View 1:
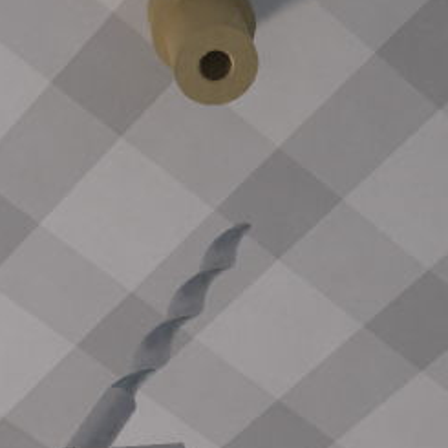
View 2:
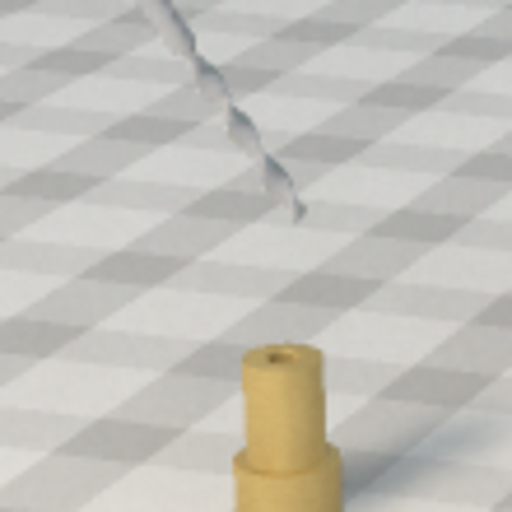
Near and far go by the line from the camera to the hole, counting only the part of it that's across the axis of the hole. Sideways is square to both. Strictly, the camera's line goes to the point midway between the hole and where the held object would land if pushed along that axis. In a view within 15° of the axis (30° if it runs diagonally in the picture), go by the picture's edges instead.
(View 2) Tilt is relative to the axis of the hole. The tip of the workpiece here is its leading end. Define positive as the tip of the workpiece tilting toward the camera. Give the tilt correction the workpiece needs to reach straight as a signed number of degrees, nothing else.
18
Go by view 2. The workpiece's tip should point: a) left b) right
a
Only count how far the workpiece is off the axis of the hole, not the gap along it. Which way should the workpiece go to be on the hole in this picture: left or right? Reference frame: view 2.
left
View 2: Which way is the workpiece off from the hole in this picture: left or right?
right
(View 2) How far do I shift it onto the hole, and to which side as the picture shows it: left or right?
3 mm to the left
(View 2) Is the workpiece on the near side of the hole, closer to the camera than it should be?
Yes
